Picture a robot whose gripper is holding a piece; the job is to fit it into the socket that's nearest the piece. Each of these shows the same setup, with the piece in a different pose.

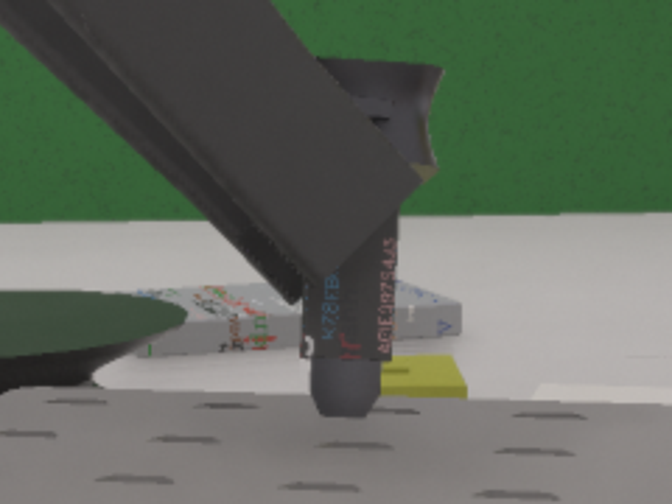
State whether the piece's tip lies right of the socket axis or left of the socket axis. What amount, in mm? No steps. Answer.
left, 2.3 mm
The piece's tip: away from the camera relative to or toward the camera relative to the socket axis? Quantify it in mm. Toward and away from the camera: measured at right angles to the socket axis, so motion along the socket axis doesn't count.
toward, 0.4 mm
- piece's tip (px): (342, 417)
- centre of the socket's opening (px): (356, 445)
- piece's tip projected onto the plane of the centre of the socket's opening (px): (342, 446)
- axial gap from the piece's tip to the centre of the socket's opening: 4.7 mm

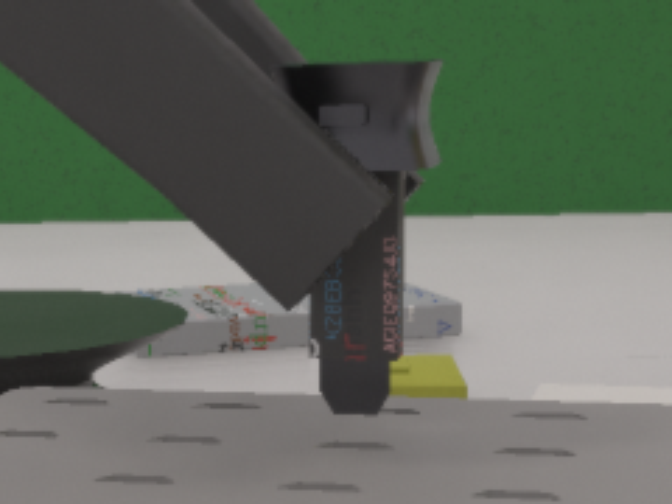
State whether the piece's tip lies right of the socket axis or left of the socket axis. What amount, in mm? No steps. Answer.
0.0 mm
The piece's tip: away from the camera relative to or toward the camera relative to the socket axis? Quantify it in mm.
0.0 mm
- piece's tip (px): (356, 413)
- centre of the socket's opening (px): (356, 445)
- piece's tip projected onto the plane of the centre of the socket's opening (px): (356, 445)
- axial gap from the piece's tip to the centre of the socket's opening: 5.2 mm

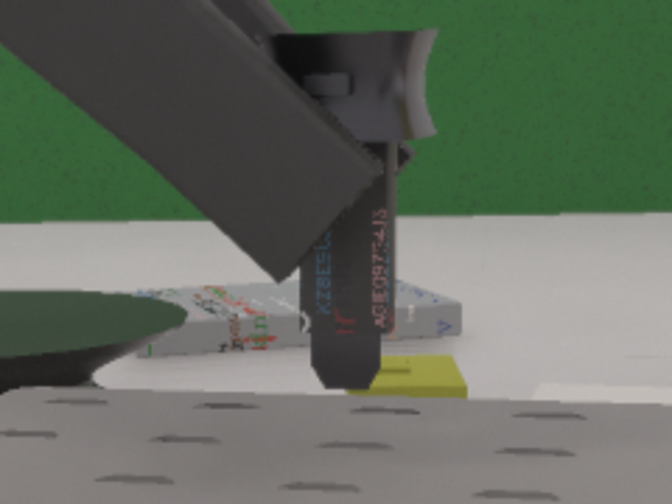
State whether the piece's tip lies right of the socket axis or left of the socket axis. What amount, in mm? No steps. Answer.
left, 1.4 mm
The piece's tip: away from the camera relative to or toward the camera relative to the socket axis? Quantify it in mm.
toward, 1.3 mm
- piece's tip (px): (347, 388)
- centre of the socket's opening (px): (356, 445)
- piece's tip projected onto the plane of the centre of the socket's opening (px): (347, 447)
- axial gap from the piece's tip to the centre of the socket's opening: 9.5 mm

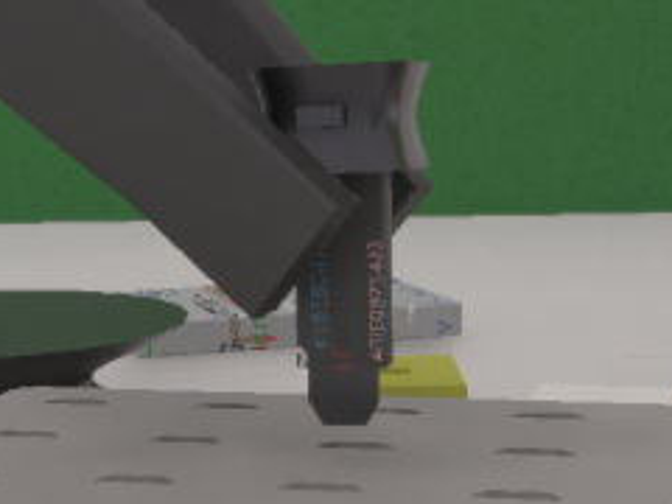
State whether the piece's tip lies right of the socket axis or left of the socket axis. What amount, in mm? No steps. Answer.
left, 1.6 mm
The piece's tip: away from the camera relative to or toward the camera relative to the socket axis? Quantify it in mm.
toward, 6.8 mm
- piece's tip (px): (346, 424)
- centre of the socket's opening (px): (356, 445)
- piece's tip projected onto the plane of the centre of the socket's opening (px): (346, 455)
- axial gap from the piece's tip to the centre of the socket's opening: 5.0 mm

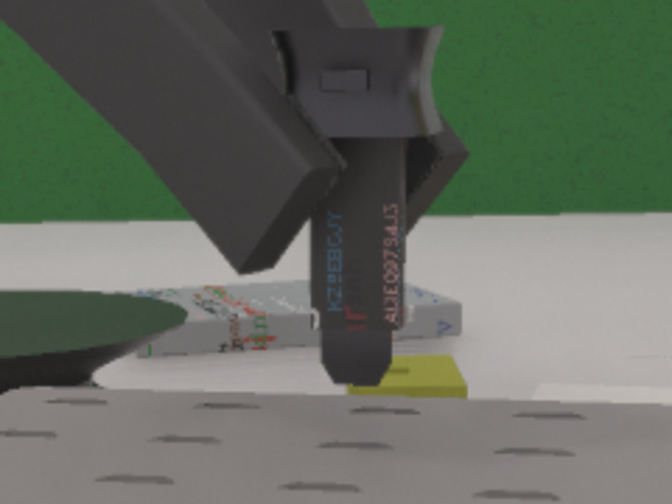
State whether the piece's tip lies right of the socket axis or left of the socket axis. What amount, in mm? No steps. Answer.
right, 0.2 mm
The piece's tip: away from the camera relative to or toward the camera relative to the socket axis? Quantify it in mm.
toward, 0.7 mm
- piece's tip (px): (357, 384)
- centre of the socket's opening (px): (356, 445)
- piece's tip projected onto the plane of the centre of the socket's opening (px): (357, 446)
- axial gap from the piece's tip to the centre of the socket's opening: 10.1 mm

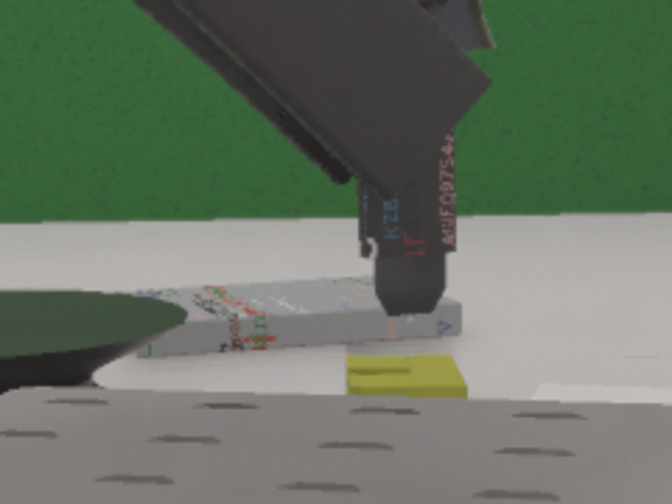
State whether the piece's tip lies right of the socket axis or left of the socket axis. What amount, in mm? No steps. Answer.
right, 8.3 mm
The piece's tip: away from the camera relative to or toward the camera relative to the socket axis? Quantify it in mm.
toward, 1.2 mm
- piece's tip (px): (409, 313)
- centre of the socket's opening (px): (356, 445)
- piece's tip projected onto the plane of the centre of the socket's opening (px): (407, 446)
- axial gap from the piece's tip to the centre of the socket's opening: 21.3 mm

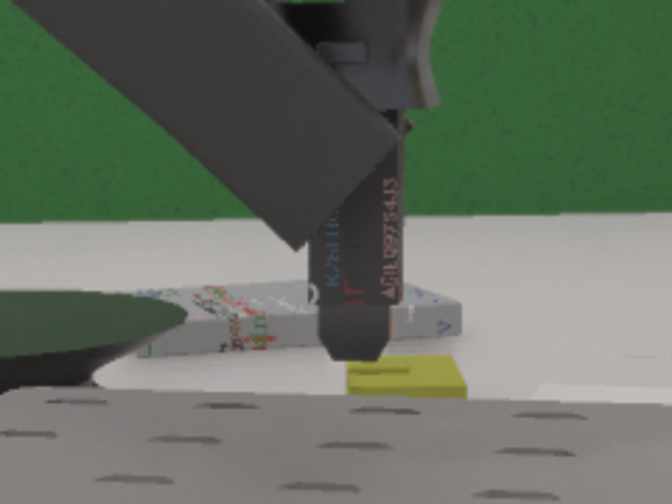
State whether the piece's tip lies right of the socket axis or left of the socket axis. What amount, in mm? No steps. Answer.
left, 0.1 mm
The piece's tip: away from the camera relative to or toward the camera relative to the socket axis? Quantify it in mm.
0.0 mm
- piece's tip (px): (355, 360)
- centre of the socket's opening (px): (356, 445)
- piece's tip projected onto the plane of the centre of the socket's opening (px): (355, 445)
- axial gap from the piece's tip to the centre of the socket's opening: 13.8 mm

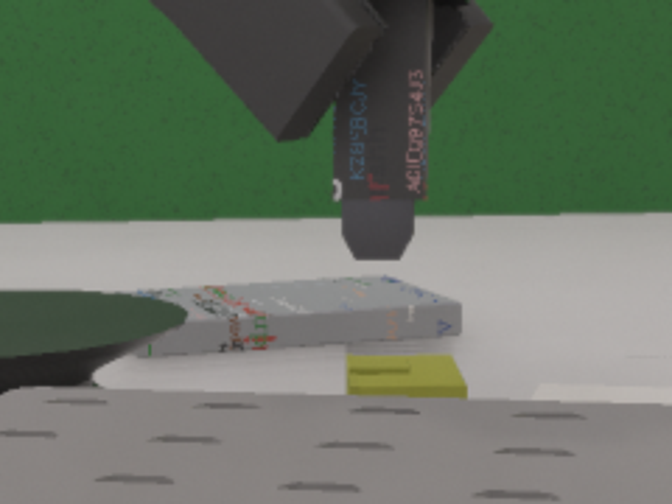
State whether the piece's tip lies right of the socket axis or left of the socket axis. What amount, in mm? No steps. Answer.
right, 3.4 mm
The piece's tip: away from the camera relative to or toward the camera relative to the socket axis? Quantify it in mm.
away, 4.4 mm
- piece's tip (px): (378, 260)
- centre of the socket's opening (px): (356, 445)
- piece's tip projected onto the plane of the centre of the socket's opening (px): (376, 439)
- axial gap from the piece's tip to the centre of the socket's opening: 28.9 mm
